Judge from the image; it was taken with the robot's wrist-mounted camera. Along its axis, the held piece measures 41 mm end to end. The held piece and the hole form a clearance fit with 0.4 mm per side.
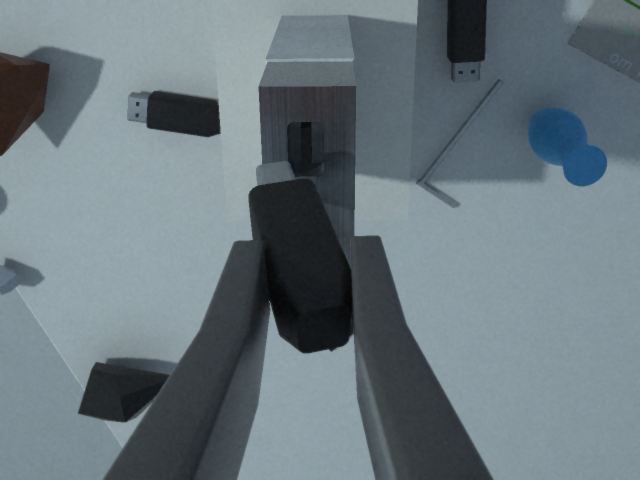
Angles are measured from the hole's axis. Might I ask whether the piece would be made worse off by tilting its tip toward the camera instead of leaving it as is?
Yes

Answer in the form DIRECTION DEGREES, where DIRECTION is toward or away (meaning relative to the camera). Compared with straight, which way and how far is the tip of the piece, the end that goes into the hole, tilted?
toward 10.8

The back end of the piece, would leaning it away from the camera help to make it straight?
No

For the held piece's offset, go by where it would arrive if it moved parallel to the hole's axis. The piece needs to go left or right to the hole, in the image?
Right

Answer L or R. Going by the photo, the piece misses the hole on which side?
L

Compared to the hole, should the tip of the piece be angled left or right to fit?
Right.

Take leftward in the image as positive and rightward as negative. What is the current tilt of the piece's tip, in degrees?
16.0°

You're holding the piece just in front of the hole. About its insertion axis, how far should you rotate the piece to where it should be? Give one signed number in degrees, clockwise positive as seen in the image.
+2.2°

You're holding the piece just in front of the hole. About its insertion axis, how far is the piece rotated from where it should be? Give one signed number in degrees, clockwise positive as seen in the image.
-2.2°

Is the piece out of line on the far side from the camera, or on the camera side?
On the far side from the camera, 5 mm.

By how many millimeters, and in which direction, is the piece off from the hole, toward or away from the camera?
5 mm away from the camera

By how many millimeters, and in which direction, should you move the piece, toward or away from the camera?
5 mm toward the camera
